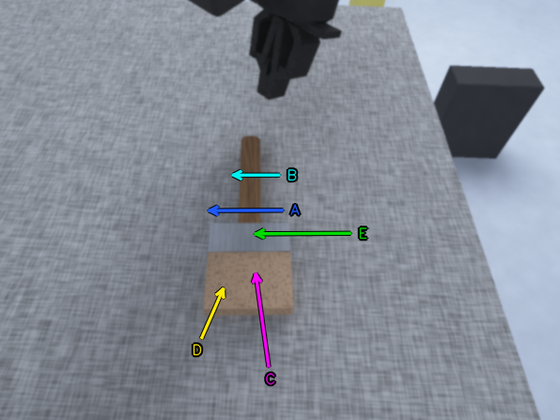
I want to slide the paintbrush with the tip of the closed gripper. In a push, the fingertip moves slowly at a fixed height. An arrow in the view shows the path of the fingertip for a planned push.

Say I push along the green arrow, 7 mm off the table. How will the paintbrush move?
It slides along with almost no turn.
